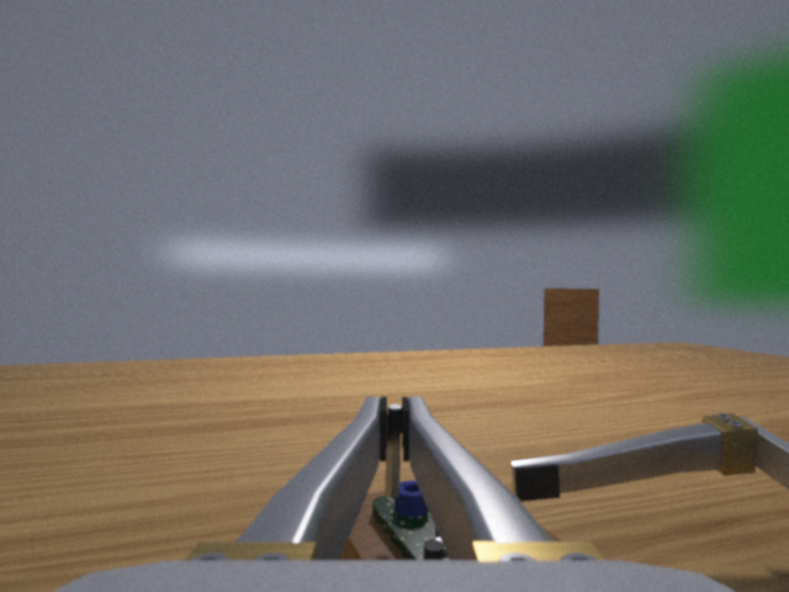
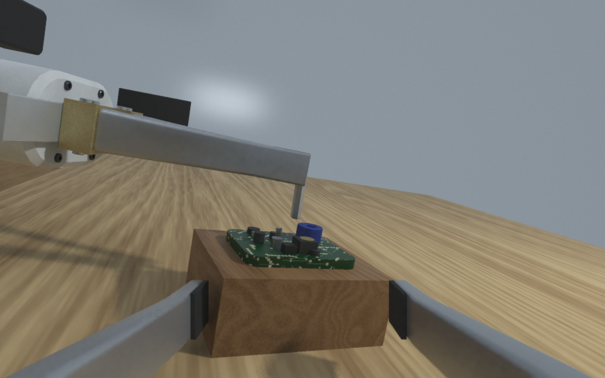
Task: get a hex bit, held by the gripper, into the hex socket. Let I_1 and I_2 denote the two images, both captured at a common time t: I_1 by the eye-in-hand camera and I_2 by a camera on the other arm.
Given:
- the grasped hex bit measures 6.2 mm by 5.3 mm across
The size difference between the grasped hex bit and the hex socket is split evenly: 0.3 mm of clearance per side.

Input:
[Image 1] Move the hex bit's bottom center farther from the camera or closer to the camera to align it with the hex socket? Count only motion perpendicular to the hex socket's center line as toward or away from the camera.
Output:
farther
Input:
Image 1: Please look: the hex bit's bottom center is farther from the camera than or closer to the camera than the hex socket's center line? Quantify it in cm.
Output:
closer, 0.90 cm
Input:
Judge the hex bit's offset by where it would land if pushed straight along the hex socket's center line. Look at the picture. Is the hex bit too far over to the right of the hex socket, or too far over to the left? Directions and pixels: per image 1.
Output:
left
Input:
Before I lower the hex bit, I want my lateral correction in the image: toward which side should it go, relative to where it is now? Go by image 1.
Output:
The right.
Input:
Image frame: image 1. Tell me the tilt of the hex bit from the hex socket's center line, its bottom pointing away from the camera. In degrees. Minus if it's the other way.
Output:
1
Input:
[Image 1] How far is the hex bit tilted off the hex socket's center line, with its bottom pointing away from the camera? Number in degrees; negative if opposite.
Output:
1
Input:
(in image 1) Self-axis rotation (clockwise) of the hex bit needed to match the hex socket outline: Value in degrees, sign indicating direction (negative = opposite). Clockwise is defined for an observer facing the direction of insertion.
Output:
-3
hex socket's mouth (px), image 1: [412, 487]
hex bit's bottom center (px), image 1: [392, 494]
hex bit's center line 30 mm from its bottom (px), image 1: [394, 418]
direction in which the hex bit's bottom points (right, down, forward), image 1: [-0.03, 1.00, 0.05]
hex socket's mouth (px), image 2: [310, 225]
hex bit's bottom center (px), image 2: [295, 218]
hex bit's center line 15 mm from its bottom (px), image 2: [299, 192]
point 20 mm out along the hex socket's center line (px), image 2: [316, 190]
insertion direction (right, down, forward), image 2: [-0.17, 0.98, 0.12]
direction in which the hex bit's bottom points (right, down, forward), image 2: [-0.15, 0.98, 0.14]
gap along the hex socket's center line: 0.12 cm
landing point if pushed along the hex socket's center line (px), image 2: [295, 220]
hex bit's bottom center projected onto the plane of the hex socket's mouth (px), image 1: [392, 497]
